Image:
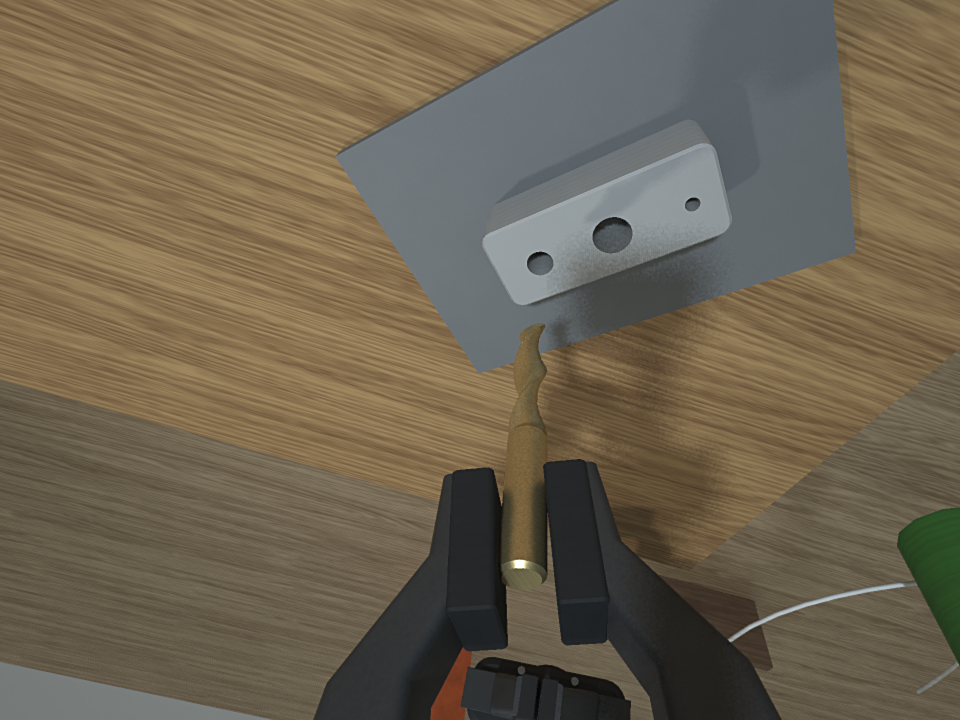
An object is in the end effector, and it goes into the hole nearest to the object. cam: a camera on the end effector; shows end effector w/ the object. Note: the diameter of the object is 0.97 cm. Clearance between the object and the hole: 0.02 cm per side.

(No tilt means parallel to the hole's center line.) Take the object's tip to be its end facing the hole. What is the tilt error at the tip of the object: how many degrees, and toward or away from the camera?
2° away from the camera

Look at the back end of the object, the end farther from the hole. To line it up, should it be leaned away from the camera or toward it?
Away

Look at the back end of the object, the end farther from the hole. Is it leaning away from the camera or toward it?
Toward it

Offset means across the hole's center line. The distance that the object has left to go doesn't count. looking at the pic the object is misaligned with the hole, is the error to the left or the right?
to the left

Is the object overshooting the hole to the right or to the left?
left

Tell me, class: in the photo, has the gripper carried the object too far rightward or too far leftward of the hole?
It has carried it too far leftward.

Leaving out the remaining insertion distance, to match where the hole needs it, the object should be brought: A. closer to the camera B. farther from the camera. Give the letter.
B

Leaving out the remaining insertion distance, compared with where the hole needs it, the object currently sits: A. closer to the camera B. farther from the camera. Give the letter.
A
